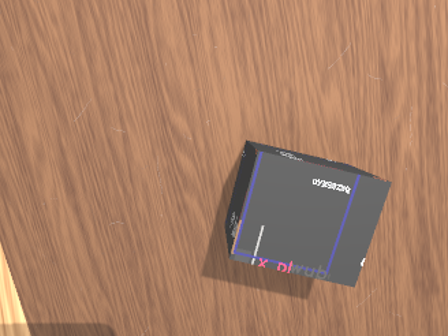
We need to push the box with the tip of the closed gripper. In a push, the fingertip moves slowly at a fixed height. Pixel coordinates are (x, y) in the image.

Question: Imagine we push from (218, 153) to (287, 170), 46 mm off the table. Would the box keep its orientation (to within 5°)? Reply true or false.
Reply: false
